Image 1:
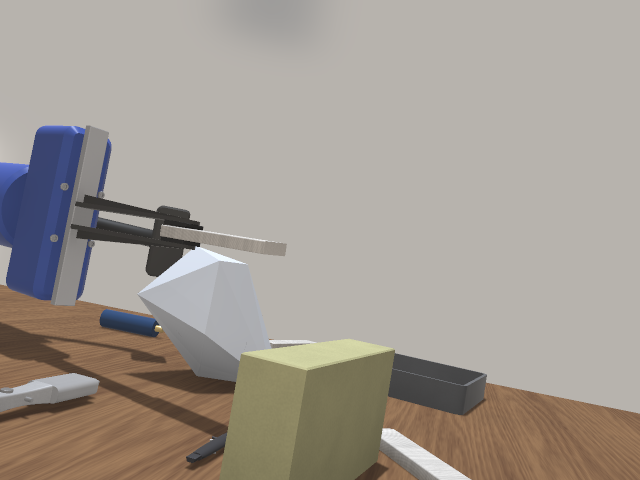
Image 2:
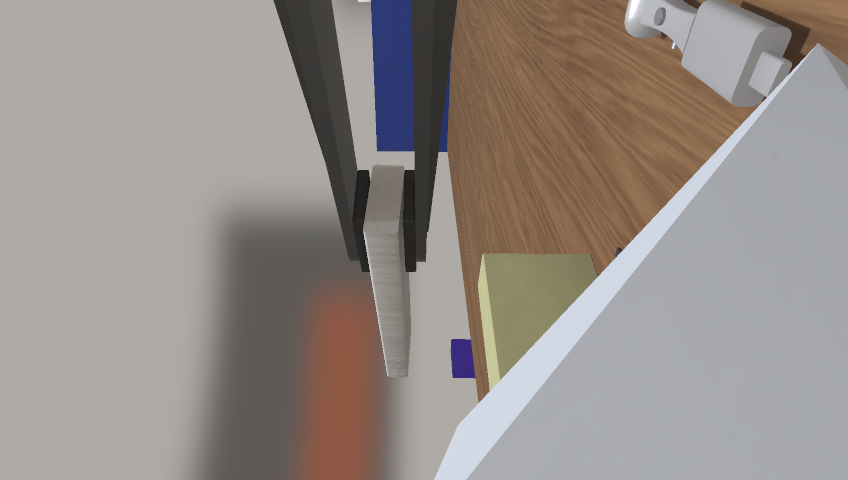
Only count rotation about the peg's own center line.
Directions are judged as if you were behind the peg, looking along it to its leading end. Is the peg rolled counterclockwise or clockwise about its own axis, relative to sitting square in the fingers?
Clockwise
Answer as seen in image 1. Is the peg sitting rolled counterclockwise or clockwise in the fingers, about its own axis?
Counterclockwise
